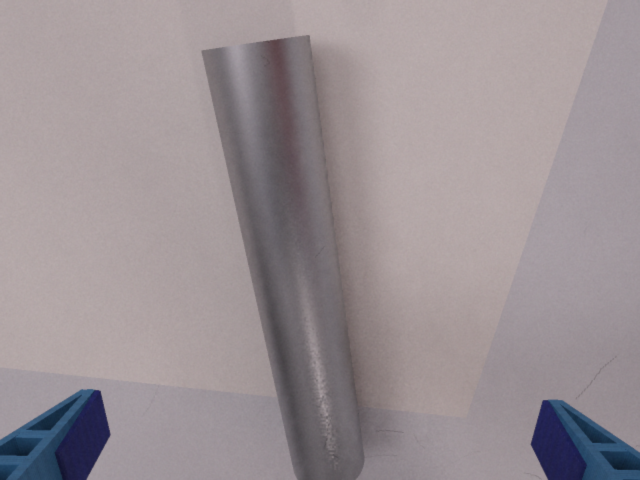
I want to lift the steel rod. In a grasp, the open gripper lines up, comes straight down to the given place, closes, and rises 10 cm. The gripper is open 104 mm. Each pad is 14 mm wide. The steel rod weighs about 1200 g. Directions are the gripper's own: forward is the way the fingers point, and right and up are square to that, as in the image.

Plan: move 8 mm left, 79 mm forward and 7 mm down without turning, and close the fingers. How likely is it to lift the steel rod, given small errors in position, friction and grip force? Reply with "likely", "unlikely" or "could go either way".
could go either way

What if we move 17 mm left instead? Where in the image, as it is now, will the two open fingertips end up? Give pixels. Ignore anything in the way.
[38, 410] and [466, 420]

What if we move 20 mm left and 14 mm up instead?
[11, 364] and [462, 374]
